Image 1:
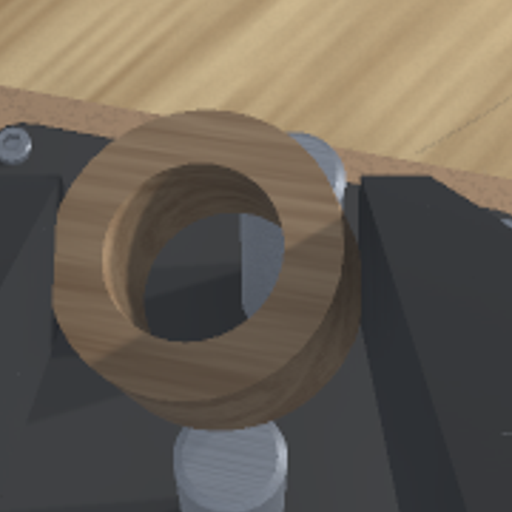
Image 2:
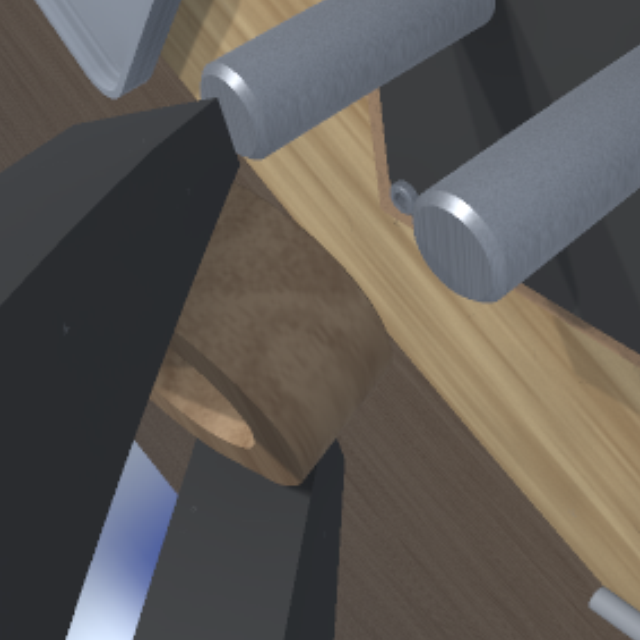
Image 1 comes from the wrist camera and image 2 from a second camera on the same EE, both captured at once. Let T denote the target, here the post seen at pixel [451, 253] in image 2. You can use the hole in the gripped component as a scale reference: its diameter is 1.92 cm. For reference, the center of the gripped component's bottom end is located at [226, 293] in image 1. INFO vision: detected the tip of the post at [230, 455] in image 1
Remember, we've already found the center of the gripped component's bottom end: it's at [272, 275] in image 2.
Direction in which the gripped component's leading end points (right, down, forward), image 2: [0.54, -0.72, 0.45]
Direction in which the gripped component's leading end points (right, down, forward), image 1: [0.22, 0.38, 0.90]
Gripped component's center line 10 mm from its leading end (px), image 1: [204, 266]
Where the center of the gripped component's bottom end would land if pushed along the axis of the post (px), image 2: [356, 217]
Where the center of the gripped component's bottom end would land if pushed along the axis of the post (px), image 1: [228, 332]

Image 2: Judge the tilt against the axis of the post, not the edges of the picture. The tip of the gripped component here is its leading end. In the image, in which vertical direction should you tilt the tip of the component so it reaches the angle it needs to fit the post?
Down
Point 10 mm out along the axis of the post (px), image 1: [229, 429]
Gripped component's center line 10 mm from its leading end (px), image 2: [212, 345]

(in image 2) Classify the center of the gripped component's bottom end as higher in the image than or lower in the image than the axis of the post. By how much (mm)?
8.9 mm higher

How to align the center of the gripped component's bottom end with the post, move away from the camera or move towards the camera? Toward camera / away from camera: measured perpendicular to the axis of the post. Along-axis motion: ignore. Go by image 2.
Towards

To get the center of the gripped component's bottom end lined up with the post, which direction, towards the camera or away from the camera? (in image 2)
Towards
